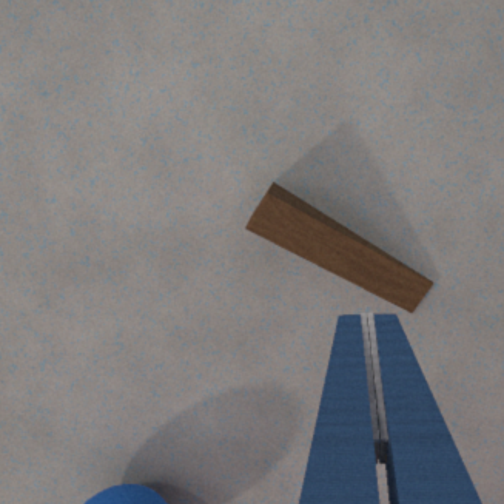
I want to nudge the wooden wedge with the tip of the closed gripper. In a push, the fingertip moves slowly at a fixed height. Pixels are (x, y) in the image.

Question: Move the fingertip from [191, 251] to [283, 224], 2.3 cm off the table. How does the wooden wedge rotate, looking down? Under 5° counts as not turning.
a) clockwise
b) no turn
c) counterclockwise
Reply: a
